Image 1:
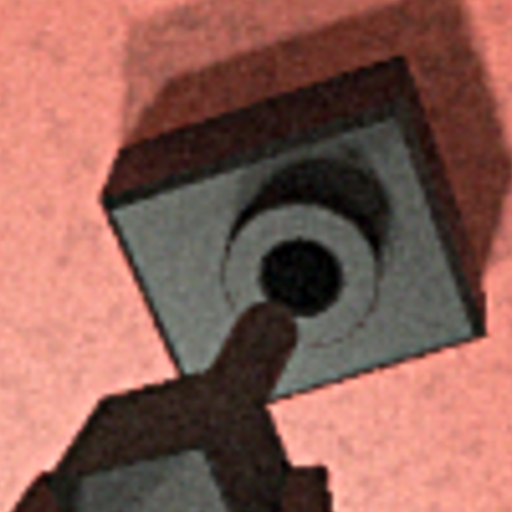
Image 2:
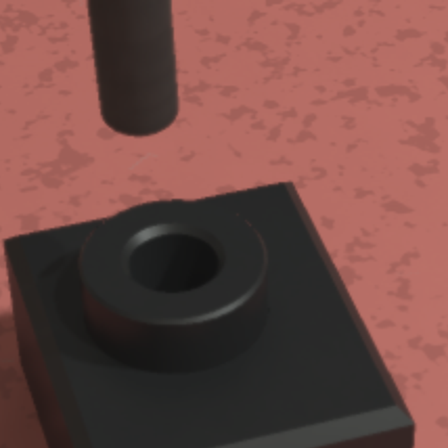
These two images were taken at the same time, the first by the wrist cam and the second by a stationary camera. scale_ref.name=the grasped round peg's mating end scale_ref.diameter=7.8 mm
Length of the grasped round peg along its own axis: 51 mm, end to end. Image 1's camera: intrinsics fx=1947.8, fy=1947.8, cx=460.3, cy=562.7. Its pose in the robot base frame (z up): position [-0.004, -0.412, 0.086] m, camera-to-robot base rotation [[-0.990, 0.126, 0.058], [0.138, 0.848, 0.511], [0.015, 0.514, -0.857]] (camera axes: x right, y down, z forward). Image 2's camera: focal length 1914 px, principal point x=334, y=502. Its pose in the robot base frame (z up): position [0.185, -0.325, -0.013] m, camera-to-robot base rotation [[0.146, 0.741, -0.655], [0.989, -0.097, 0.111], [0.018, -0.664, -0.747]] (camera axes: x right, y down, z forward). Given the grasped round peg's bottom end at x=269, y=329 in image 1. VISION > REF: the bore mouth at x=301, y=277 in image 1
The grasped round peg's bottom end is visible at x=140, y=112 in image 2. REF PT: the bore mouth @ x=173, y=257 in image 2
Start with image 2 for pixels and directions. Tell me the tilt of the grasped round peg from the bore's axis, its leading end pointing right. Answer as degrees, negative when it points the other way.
1.1
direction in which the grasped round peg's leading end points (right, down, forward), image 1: [0.13, -0.50, 0.85]

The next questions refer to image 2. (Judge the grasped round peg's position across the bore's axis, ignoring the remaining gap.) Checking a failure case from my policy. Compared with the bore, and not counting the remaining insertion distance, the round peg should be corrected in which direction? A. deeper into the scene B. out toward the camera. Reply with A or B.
A
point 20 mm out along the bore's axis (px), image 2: x=164, y=106
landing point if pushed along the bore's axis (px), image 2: x=151, y=273
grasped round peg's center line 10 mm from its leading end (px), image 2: x=132, y=37
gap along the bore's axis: 21 mm

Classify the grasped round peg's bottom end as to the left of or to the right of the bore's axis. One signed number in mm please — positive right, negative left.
-2
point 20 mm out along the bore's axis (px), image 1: x=292, y=342

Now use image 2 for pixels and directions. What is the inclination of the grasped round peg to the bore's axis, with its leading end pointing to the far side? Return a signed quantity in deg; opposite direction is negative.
8.5

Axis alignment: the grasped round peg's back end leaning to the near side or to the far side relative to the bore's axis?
near side
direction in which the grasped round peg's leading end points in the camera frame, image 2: [-0.01, 0.55, 0.84]
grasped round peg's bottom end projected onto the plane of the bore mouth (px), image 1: x=280, y=262
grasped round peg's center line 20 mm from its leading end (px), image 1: x=230, y=401

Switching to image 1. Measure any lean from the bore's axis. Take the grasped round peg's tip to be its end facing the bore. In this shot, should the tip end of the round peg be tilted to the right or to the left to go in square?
It should be tilted to the left.

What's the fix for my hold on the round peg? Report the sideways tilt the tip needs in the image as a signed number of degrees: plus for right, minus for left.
-8.4°
